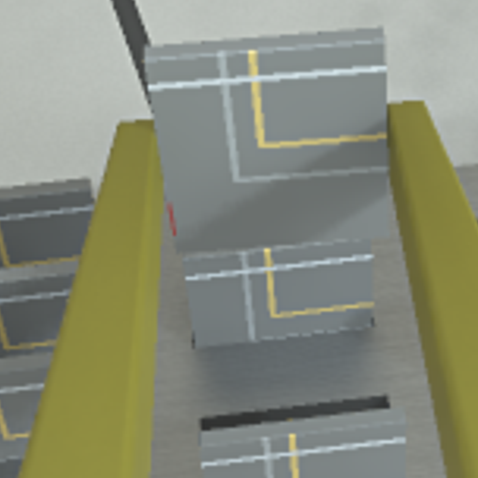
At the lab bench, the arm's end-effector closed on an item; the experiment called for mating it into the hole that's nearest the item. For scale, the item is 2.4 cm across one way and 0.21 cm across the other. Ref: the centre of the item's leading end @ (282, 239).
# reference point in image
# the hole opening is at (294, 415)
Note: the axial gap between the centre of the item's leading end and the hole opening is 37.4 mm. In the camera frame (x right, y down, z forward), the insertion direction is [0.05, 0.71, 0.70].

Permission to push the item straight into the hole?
Not yet. Turn the item 3° anticlockwise, as seen from its back end. Then guide it straight in.
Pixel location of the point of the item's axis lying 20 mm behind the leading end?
(271, 122)
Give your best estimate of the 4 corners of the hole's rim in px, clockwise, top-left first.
(199, 417), (387, 394), (390, 412), (201, 435)
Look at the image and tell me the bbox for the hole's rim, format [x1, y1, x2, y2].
[199, 394, 390, 435]
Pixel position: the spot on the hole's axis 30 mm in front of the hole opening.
(284, 276)
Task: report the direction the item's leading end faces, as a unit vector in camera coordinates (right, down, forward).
[0.06, 0.71, 0.70]
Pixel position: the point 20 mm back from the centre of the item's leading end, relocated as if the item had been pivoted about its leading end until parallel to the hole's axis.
(273, 122)
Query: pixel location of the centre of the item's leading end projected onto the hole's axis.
(281, 237)
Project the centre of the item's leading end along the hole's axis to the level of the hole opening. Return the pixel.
(295, 416)
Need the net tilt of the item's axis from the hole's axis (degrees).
1°
